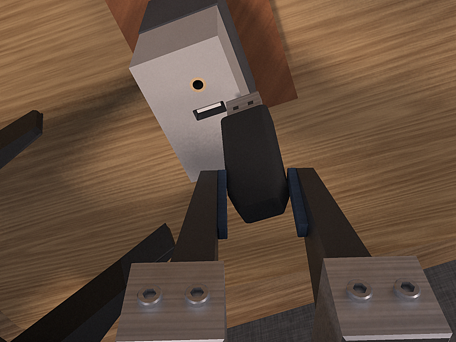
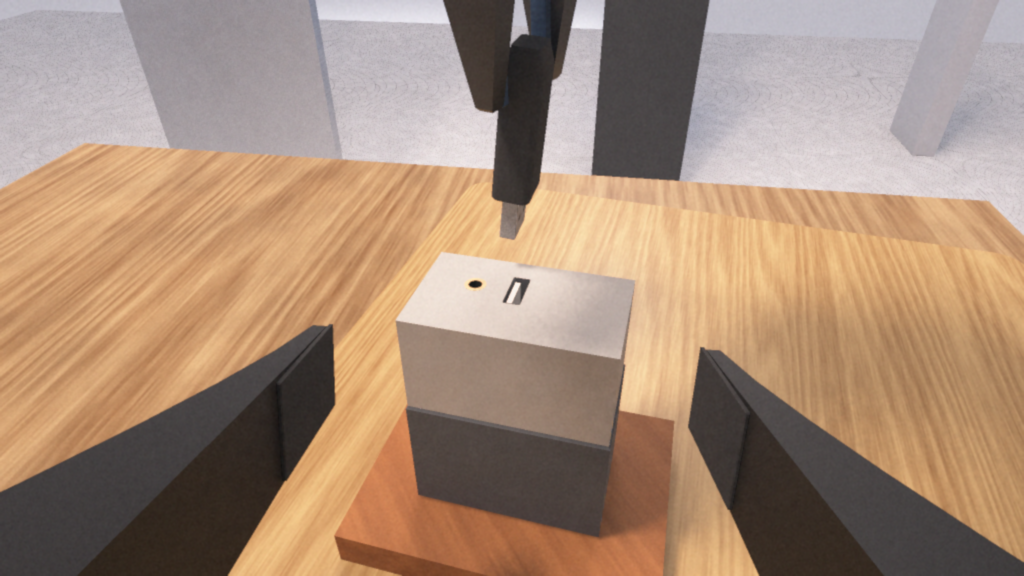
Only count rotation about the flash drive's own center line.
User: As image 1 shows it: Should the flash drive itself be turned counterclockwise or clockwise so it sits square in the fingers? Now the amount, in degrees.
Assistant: 19° clockwise
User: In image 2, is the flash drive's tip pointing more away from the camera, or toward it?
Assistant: away
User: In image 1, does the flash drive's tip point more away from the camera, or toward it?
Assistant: away
